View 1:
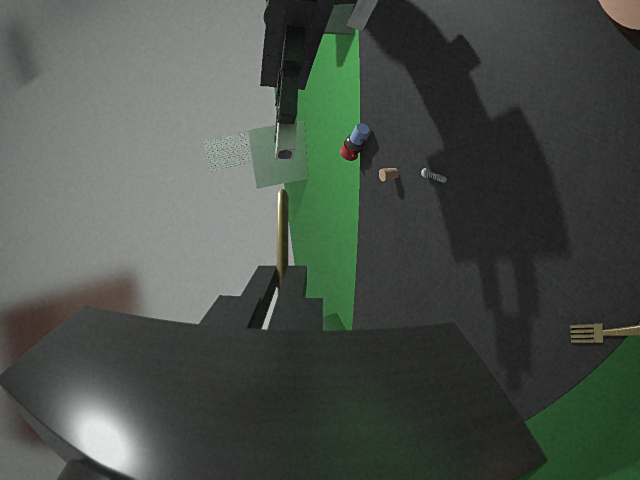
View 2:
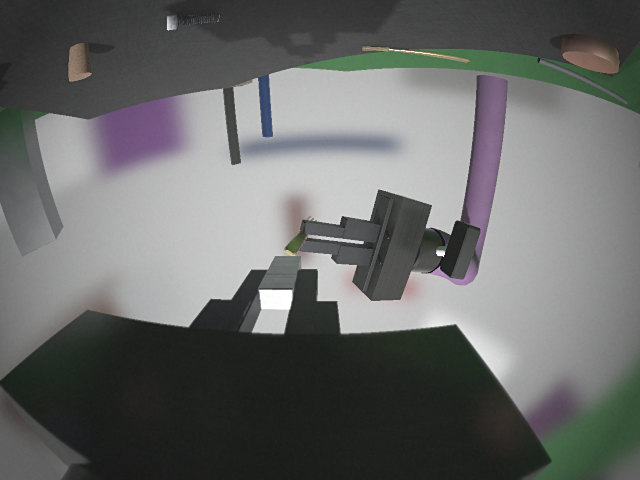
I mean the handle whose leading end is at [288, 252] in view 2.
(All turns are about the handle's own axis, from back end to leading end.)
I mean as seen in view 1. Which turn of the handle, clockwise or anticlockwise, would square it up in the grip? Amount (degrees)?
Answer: Clockwise, 19°
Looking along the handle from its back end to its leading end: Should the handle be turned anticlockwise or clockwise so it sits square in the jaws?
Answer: Clockwise
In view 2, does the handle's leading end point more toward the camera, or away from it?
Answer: Toward
